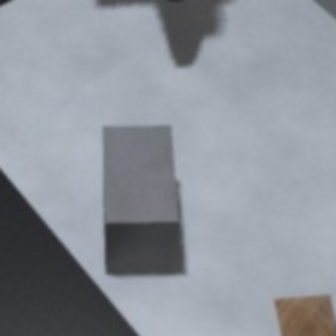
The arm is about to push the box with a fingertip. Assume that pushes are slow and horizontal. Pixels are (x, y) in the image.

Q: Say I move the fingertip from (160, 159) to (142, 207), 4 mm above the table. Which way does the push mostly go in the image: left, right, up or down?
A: down

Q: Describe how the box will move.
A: It slides along with almost no turn.
